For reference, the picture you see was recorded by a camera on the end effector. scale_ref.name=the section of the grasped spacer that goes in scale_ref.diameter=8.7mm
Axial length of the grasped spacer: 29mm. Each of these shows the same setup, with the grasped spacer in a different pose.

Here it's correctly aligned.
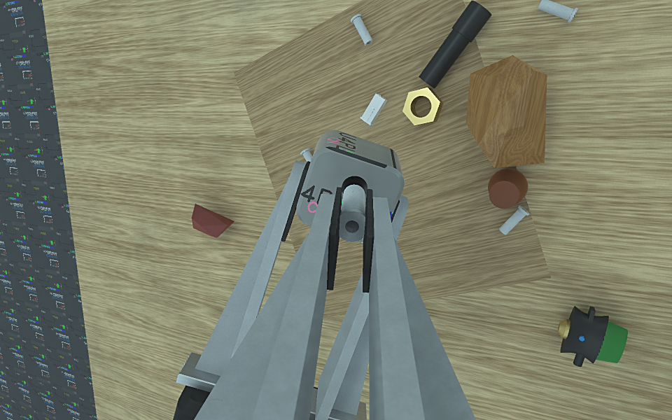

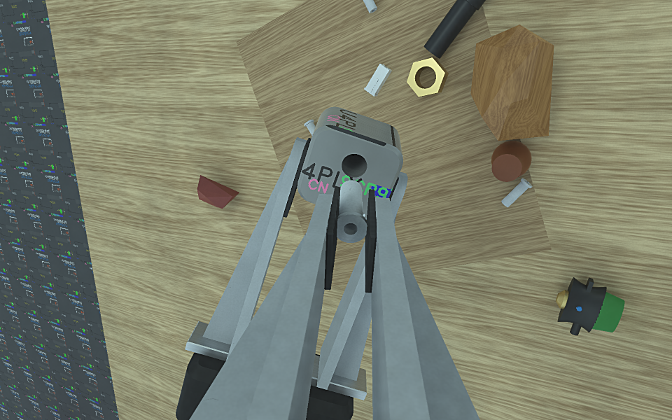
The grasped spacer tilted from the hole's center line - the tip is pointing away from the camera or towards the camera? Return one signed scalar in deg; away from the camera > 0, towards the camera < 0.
-1.4
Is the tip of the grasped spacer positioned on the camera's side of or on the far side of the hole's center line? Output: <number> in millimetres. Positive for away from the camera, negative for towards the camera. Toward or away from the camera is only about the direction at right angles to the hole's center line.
4.5
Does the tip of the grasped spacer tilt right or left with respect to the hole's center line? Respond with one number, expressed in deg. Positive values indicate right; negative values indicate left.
-2.4
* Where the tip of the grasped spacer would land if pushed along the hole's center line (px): (352, 175)
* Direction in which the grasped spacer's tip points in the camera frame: [0.04, -0.51, 0.86]

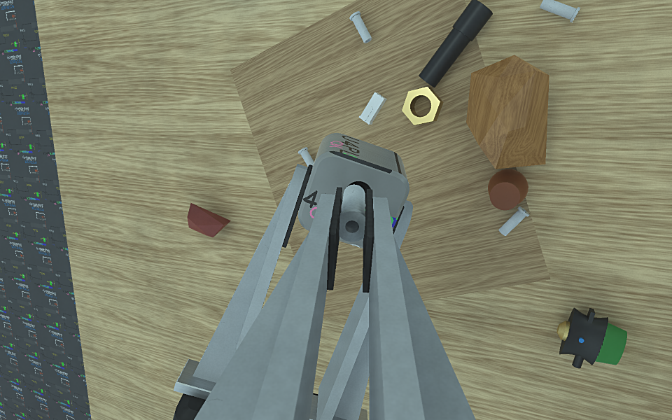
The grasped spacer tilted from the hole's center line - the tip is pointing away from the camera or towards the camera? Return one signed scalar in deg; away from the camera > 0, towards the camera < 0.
0.5
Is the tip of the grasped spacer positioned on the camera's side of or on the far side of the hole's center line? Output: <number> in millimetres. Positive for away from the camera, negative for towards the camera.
-0.2
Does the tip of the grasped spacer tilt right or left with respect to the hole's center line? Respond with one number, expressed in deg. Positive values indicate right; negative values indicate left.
0.6
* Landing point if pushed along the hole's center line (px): (354, 193)
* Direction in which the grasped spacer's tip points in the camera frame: [0.06, -0.42, 0.91]

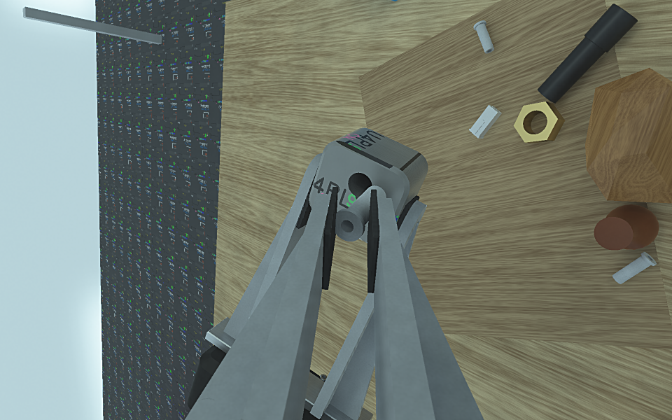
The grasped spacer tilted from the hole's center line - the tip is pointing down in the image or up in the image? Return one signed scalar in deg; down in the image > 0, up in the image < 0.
-2.3
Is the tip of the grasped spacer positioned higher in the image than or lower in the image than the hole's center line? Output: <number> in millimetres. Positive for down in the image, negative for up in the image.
1.8
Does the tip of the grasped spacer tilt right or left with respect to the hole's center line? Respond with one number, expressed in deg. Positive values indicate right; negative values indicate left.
-1.2
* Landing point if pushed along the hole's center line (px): (379, 192)
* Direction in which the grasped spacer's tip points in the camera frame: [0.42, -0.39, 0.82]

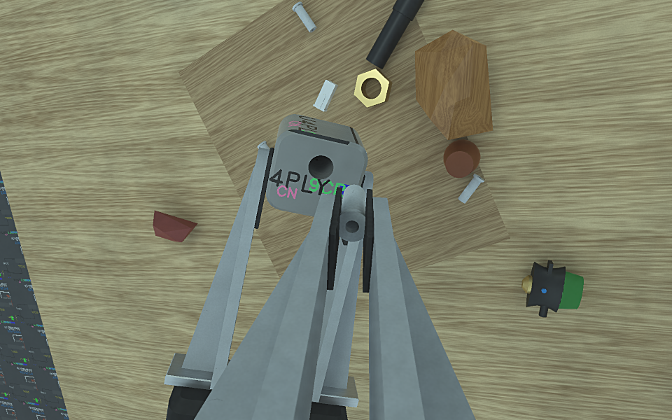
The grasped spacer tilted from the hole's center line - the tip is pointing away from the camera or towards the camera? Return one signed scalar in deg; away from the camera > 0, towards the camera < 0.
2.4
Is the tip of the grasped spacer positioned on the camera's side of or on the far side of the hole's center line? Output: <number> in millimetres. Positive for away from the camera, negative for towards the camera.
8.2
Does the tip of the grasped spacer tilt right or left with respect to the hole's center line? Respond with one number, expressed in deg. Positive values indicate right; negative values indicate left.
7.4
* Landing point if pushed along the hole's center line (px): (350, 179)
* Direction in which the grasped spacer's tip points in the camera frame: [0.06, -0.42, 0.91]
